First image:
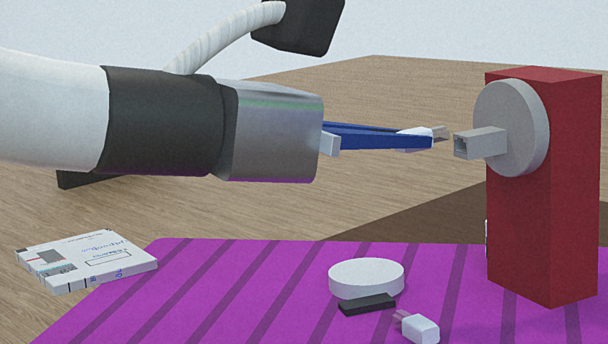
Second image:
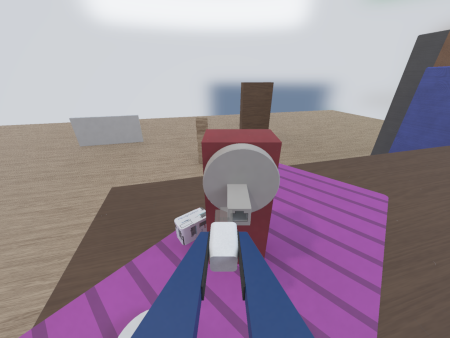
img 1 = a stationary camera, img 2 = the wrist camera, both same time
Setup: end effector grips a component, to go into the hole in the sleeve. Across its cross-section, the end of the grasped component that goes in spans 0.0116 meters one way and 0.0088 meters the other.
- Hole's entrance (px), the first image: (460, 146)
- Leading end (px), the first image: (445, 133)
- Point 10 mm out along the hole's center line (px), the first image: (448, 149)
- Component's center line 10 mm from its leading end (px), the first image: (433, 136)
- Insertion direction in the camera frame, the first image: [0.89, -0.17, 0.42]
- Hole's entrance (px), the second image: (239, 217)
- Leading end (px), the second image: (223, 213)
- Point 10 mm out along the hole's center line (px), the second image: (240, 227)
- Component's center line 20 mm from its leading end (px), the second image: (223, 236)
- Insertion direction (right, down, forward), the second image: [0.00, -0.45, 0.89]
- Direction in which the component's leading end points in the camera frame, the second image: [0.00, -0.47, 0.88]
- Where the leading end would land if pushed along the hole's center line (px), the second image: (223, 208)
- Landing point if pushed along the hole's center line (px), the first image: (450, 132)
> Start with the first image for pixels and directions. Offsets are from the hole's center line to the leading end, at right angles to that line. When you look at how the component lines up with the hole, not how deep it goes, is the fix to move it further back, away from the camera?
No
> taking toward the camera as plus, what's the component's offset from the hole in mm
-9 mm
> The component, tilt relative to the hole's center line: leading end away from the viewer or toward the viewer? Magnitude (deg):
0 degrees
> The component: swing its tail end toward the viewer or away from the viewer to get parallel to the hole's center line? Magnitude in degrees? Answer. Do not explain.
0 degrees
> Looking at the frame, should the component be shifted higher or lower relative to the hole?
Lower
